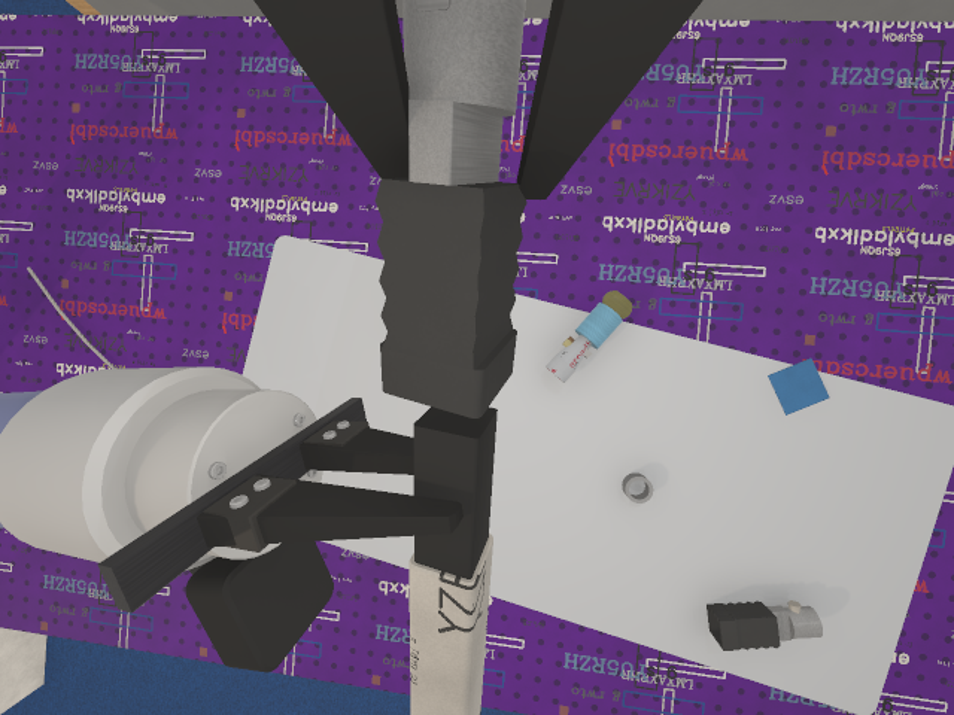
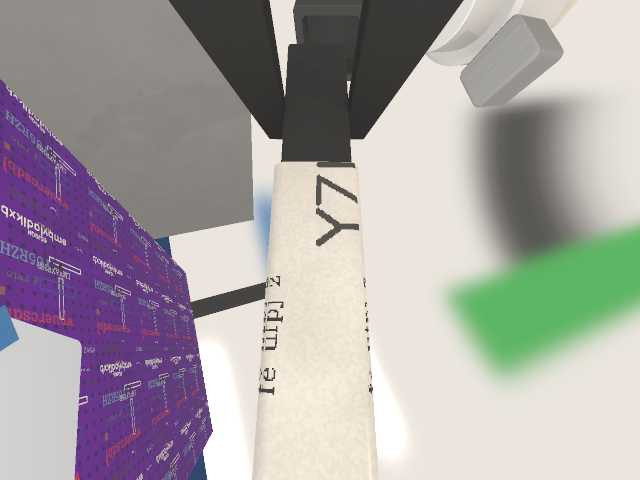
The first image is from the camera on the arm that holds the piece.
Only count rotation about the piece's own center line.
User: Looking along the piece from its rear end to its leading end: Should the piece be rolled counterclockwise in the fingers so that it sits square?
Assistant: Yes
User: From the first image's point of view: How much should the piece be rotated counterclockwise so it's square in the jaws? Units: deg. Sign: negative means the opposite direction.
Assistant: 23
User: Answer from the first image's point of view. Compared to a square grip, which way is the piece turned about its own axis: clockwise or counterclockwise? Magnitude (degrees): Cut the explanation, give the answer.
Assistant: Clockwise, 23°
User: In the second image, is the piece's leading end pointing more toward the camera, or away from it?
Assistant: Toward
